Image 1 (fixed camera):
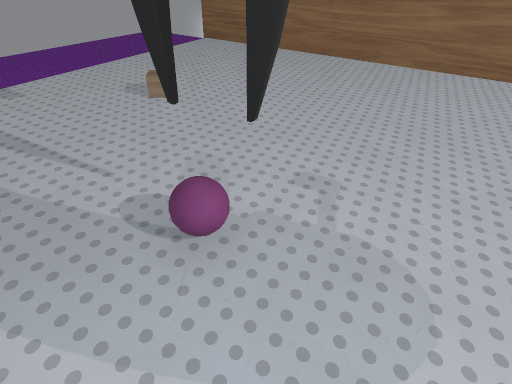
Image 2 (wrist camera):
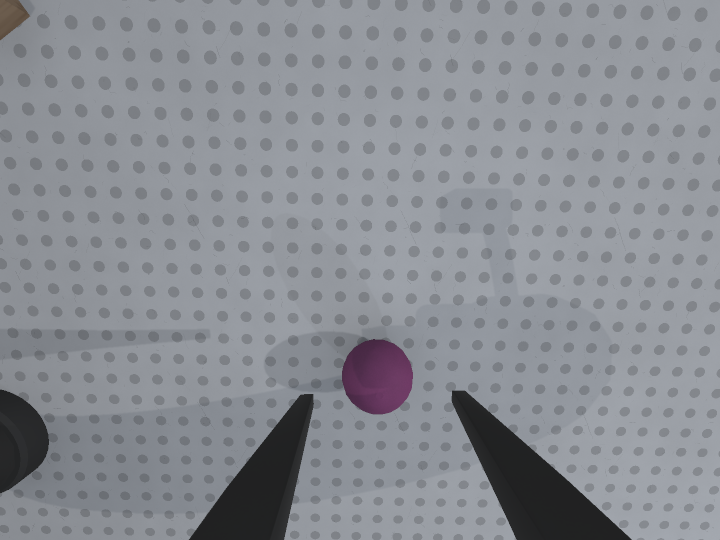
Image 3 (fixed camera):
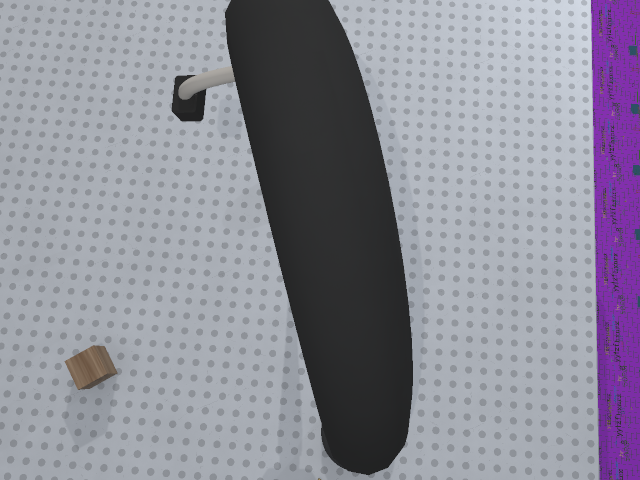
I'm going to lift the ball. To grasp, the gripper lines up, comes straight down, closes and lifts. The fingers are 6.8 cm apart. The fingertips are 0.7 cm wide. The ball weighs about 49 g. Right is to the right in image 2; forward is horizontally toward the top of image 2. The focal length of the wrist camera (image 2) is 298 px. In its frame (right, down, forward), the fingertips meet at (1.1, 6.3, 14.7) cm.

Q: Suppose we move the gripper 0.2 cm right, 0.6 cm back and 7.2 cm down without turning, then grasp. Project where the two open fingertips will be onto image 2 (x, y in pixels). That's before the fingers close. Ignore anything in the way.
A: (330, 349) and (423, 347)

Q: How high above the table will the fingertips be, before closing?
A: 3.2 cm

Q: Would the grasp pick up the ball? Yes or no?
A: No

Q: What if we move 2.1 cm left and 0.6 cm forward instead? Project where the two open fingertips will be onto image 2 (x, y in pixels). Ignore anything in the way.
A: (270, 388) and (410, 384)

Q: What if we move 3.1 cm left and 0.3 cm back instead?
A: (249, 404) and (387, 401)

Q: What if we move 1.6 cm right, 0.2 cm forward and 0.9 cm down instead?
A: (346, 384) and (477, 381)

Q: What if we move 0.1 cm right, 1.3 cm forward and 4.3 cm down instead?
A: (324, 339) and (433, 336)
